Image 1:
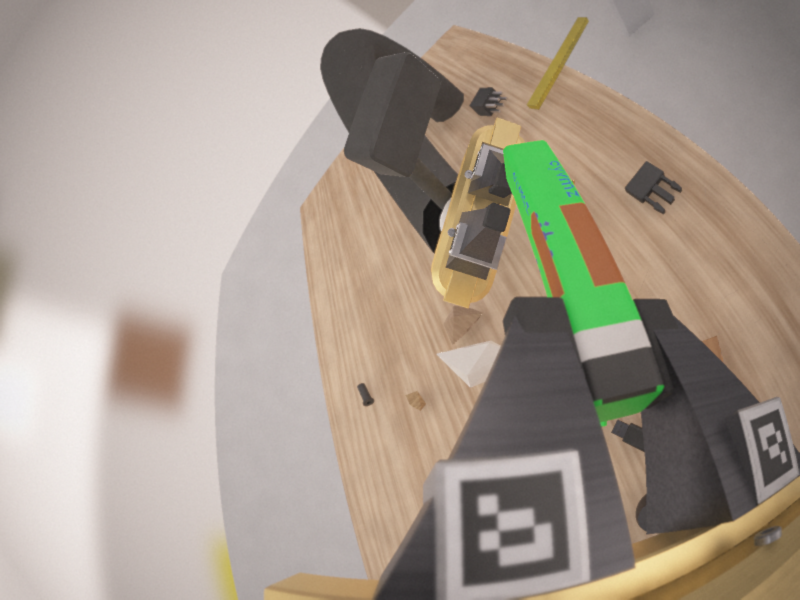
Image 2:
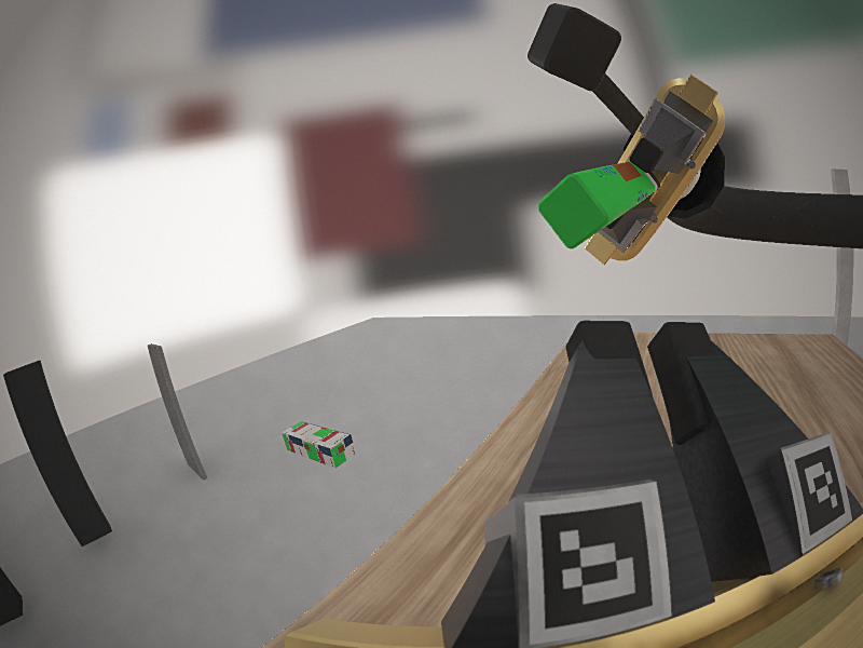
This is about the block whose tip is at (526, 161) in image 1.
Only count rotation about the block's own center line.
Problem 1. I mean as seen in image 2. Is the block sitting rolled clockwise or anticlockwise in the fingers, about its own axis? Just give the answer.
Clockwise
